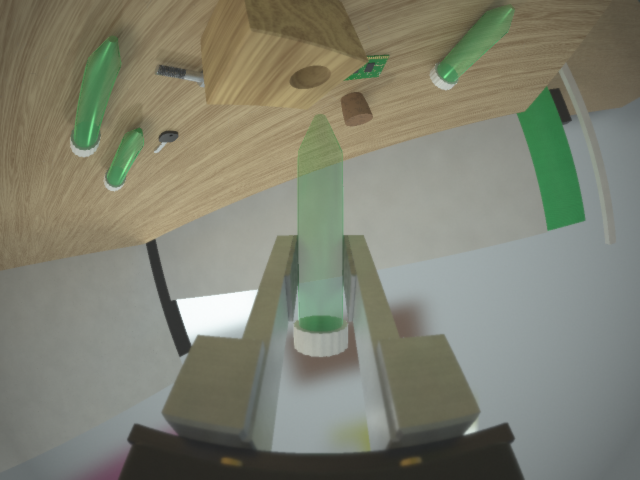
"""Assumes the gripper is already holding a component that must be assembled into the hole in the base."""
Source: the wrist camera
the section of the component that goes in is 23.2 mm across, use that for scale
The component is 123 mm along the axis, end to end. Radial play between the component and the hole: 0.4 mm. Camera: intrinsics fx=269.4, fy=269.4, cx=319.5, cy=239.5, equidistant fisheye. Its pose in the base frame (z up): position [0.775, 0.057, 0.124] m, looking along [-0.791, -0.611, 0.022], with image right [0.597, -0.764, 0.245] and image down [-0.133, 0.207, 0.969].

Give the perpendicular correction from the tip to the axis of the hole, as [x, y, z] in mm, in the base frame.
[0.5, -0.7, 0.0]
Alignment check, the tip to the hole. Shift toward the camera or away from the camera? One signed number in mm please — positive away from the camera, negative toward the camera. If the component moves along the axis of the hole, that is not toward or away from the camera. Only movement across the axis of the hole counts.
0
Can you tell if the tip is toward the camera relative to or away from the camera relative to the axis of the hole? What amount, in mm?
0 mm
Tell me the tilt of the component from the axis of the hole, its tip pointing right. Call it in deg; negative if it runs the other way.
14
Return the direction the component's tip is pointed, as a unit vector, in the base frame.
[0.16, -0.18, -0.97]
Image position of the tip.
(320, 116)
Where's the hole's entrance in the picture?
(310, 77)
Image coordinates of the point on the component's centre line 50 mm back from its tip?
(320, 208)
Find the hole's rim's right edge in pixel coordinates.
(330, 72)
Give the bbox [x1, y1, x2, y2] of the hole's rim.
[289, 65, 330, 89]
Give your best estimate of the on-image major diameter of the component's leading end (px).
11 px
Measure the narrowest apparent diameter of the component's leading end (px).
4 px
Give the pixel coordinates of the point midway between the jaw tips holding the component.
(320, 255)
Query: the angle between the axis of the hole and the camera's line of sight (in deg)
57 degrees
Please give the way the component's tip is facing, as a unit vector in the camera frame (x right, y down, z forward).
[0.00, -1.00, -0.04]
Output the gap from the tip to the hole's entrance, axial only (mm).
26 mm
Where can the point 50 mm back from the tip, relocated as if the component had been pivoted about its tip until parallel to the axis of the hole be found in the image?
(344, 205)
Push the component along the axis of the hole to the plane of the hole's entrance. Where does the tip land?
(308, 78)
